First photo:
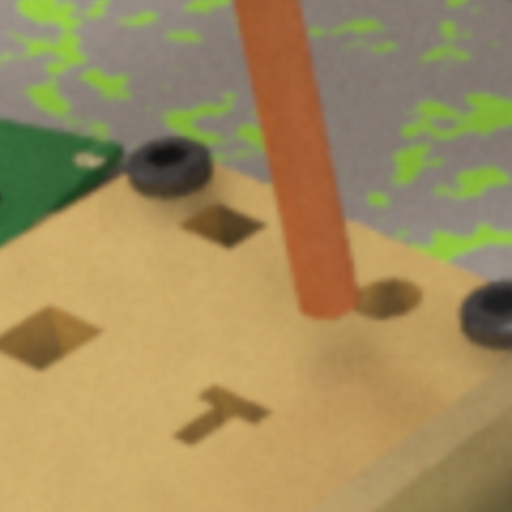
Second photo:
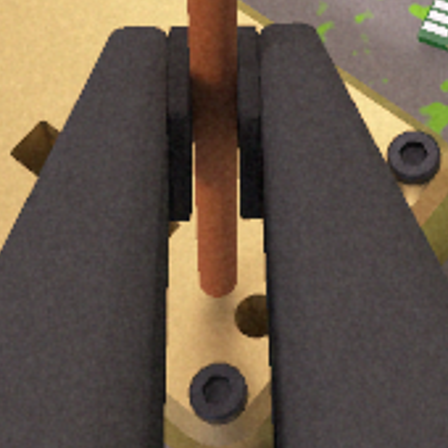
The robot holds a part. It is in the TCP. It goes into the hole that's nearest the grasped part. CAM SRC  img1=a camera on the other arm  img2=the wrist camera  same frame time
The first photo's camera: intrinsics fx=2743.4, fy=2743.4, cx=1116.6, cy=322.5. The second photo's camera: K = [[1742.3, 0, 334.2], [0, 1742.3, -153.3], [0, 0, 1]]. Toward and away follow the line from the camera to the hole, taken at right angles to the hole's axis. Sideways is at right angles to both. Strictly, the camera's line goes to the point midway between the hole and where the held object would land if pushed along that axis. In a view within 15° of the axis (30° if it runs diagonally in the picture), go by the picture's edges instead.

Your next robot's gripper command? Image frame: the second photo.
Swing the part's tail end 8 deg to the left, pivoting on its bottom. Move the part 3.0 mm to the right and 4.9 mm nearer to the camera. Then push it straight in.
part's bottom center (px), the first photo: (330, 307)
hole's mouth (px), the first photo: (387, 298)
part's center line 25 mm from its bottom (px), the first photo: (268, 10)
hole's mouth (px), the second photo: (257, 315)
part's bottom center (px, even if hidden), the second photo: (218, 280)
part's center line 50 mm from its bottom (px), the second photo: (213, 62)
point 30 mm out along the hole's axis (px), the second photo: (221, 212)
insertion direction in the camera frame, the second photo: [0.09, 0.58, 0.81]
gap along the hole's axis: 2.7 mm
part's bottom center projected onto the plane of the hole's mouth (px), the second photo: (221, 288)
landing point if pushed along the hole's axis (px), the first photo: (335, 335)
